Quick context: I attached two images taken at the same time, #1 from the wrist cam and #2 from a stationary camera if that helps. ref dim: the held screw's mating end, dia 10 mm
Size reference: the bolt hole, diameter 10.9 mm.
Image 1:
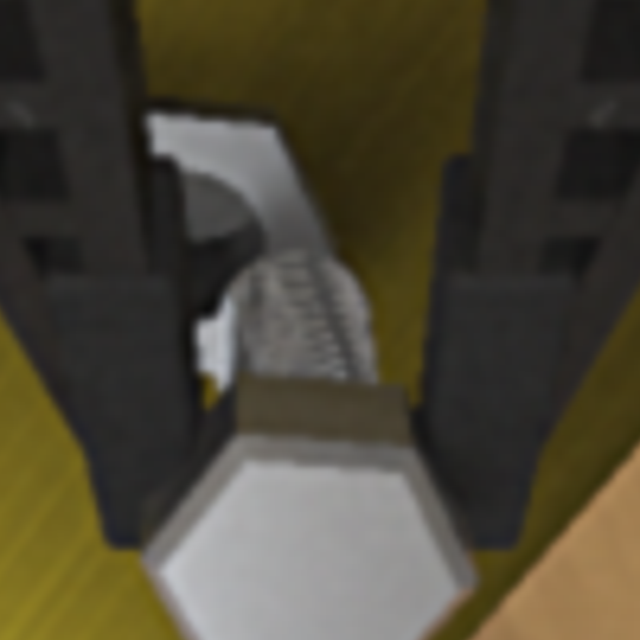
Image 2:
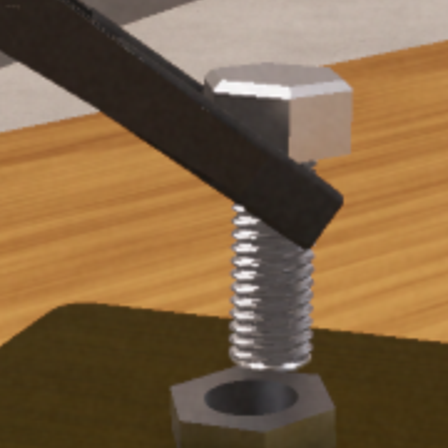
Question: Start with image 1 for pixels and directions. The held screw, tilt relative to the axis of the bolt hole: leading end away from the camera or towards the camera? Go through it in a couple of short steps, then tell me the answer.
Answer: Leading end at (294, 315)
30 mm back along its center line: (308, 542)
If it were straight, that would be at (290, 515)
The difference has a component of 25.6 px away from the camera
At about 16.52 px/mm, that's 25.6 / 16.52 = 1.5 mm
Its rear end leans asin(1.5 / 30) = 3° that way, so its leading end points towards the camera
Answer: towards
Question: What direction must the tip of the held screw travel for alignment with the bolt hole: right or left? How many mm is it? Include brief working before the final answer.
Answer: Leading end at (294, 315), bolt hole at (184, 248)
Gap along the axis ≈ 1.4 mm
Pushed straight in, it lands at (294, 307)
Its miss has a component of 115.0 px right
Scale that way ≈ 14.84 px/mm
Offset = 115.0 / 14.84 = 7.7 mm
Answer: left, 7.7 mm
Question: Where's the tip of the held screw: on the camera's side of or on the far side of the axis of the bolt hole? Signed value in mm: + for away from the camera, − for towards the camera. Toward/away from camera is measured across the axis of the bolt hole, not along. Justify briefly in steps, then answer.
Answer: Image 1: leading end at (294, 315), bolt hole at (184, 248)
Image 2: leading end at (270, 359), bolt hole at (251, 397)
Let g be the gap along the axis, d the offset away from image 1's camera, and s the offset to the right in image 1
s ≈ 7.7 mm
In image 1 it looks 3.1 mm out along the axis: 0.33 g + 0.94 d - 0.08 s = 3.1
In image 2 it looks 4.4 mm out along the axis: 0.92 g + 0.05 d + 0.38 s = 4.4
Solving: g = 1.4 mm, d = 3.5 mm
Answer: 3.5
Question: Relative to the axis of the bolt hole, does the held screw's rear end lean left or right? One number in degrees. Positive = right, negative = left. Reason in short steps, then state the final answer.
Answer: Leading end at (294, 315)
30 mm back along its center line: (308, 542)
If it were straight, that would be at (290, 515)
The difference has a component of 21.2 px right
At about 18.53 px/mm, that's 21.2 / 18.53 = 1.1 mm
Its rear end leans asin(1.1 / 30) = 2° that way, so its leading end points left
Answer: 2
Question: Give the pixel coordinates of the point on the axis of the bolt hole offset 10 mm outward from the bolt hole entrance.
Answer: (175, 301)
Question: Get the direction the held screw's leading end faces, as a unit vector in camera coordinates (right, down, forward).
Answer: [-0.03, -0.49, 0.87]
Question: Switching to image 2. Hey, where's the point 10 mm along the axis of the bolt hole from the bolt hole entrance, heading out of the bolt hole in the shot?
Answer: (248, 315)
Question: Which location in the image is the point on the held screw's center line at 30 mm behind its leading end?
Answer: (276, 109)
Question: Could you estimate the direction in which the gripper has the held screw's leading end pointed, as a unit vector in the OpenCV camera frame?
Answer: [-0.02, 0.95, 0.32]
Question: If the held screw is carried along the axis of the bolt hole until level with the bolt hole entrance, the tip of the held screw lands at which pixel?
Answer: (270, 370)
